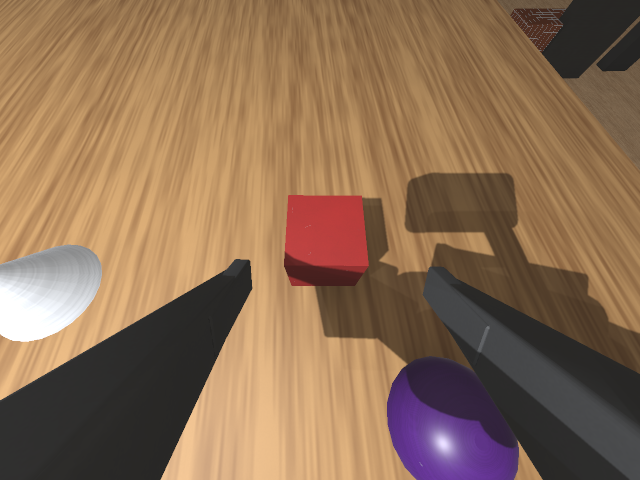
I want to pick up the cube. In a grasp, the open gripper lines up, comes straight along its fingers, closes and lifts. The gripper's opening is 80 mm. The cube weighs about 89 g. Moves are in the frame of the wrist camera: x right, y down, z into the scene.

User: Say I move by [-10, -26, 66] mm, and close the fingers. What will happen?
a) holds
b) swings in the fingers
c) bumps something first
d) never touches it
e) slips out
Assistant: a
